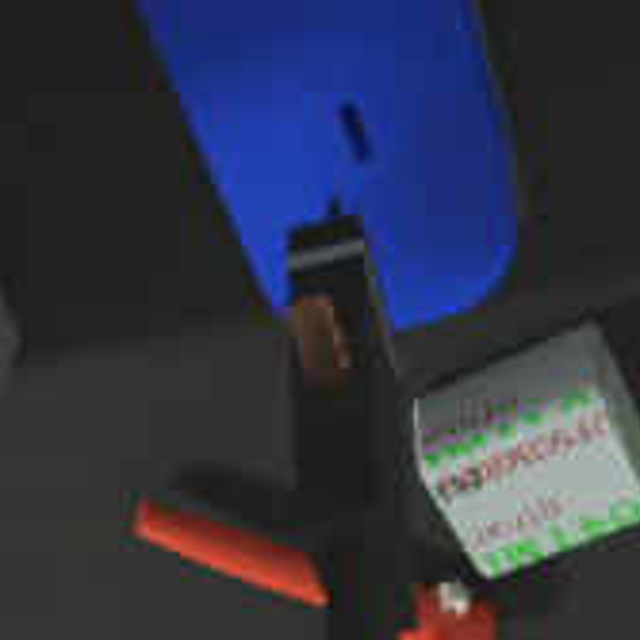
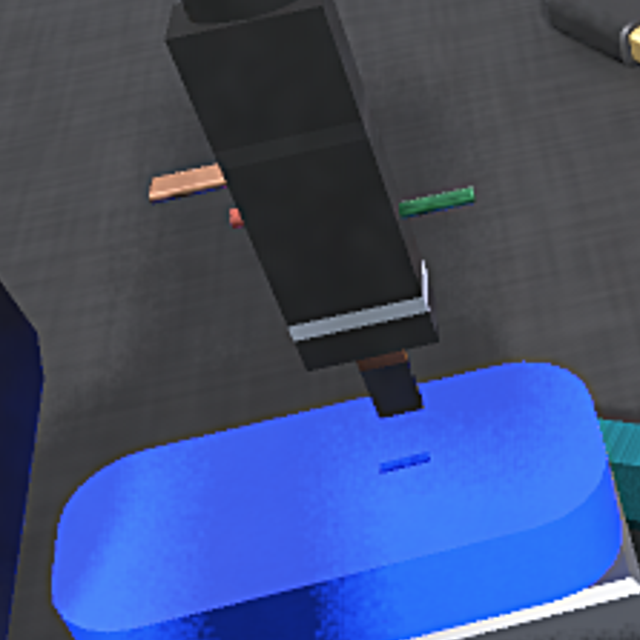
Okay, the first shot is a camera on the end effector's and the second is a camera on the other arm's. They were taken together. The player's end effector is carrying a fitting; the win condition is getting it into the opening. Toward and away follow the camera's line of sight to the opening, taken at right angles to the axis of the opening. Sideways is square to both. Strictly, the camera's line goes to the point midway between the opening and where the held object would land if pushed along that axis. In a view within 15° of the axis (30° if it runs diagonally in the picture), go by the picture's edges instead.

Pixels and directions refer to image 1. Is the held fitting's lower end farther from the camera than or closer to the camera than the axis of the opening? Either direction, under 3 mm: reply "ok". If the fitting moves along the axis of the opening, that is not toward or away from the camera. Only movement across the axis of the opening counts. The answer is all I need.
ok
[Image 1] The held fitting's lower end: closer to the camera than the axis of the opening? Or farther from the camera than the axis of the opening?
Farther
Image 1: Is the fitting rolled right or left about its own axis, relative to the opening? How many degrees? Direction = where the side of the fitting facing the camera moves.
4° right
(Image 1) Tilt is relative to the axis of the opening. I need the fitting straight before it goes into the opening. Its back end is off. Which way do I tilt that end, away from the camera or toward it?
Away from the camera.
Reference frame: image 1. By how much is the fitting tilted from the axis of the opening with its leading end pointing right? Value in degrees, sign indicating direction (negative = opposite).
-1
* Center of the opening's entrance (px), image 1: [355, 132]
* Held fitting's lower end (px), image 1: [339, 220]
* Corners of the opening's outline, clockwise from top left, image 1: [337, 107], [354, 101], [373, 157], [356, 162]
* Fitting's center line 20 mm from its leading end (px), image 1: [349, 393]
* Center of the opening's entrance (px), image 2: [404, 462]
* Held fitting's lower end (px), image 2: [401, 411]
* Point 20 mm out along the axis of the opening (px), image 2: [344, 288]
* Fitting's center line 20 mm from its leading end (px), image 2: [328, 220]
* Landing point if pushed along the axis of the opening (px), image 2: [422, 474]
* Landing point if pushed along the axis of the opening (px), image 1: [336, 157]
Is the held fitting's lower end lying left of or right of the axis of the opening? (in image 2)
Right
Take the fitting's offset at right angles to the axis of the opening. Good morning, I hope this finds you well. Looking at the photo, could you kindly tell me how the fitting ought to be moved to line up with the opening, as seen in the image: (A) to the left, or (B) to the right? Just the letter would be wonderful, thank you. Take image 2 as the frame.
A
